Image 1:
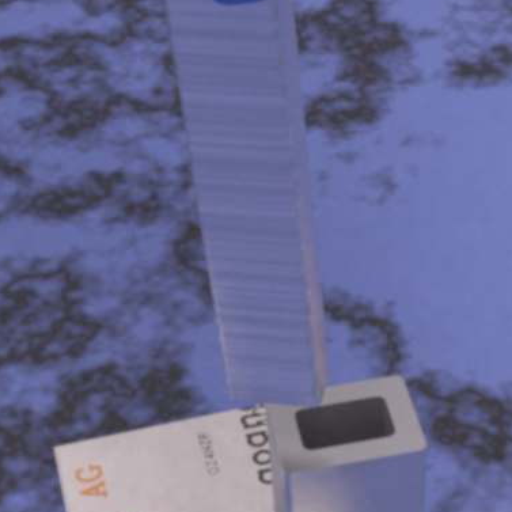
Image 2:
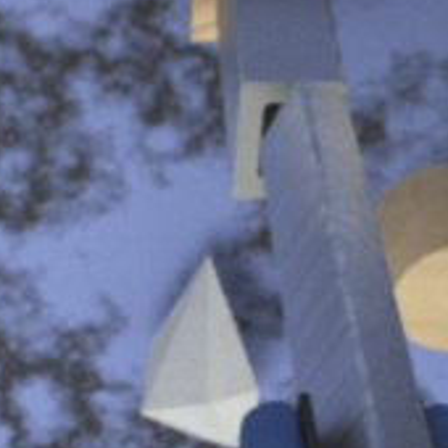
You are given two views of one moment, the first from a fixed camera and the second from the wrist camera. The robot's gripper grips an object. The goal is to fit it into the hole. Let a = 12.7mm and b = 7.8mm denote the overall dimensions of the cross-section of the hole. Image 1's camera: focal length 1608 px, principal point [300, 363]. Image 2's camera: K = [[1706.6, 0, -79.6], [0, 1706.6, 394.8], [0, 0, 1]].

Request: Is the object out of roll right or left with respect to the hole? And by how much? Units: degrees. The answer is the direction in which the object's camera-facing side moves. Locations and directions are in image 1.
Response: Left, 24°
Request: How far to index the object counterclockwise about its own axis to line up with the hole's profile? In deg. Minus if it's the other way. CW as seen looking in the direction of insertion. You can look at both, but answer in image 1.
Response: 24
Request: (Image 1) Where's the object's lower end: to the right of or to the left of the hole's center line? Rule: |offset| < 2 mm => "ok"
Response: Left
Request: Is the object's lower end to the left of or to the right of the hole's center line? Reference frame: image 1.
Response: Left
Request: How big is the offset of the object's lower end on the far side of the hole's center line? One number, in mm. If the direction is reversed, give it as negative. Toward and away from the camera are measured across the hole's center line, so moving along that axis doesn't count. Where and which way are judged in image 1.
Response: -1.1
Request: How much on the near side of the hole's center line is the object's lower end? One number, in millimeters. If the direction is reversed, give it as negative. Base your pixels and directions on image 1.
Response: 1.1
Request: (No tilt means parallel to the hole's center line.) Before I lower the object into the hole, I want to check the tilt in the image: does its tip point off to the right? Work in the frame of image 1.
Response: Yes
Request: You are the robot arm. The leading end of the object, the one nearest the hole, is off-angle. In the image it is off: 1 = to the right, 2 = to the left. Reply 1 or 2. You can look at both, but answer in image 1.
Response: 1
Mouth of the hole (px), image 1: [344, 422]
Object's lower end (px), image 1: [279, 383]
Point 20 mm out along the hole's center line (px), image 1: [341, 313]
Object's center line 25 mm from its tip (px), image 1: [259, 235]
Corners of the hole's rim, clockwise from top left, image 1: [292, 410], [383, 395], [397, 435], [304, 451]
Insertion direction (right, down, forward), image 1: [0.04, 0.72, 0.70]
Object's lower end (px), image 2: [301, 124]
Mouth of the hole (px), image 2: [288, 141]
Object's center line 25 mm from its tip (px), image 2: [321, 224]
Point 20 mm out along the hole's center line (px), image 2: [299, 222]
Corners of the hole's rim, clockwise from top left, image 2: [263, 102], [320, 102], [311, 179], [256, 179]
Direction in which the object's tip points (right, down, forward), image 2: [0.08, -0.62, 0.78]
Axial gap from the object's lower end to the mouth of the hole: 9.1 mm
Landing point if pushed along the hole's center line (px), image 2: [296, 89]
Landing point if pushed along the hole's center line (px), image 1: [282, 431]
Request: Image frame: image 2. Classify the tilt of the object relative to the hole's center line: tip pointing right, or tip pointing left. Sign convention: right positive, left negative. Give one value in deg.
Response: -1
